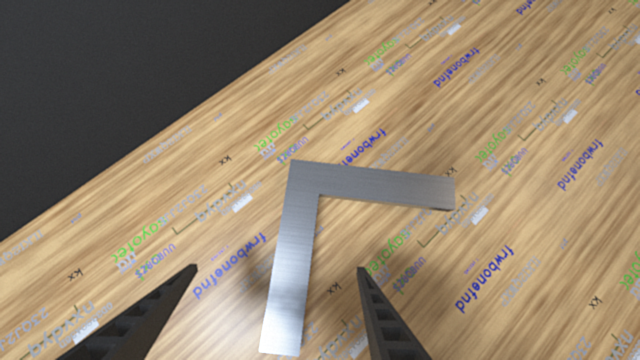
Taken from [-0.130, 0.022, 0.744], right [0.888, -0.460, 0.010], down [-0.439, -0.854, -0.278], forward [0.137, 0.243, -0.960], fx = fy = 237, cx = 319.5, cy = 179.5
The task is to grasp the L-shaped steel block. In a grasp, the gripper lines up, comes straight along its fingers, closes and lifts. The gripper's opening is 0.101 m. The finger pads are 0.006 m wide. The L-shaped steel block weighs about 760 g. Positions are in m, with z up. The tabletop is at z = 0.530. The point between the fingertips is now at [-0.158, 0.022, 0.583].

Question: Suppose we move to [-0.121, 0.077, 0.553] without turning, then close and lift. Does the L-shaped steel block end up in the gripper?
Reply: No

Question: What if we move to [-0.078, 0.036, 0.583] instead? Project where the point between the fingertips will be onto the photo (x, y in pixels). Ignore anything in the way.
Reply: [375, 194]

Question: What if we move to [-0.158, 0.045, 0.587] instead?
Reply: [262, 236]

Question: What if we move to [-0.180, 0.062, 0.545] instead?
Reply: [240, 231]

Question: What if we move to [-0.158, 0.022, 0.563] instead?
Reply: [281, 266]
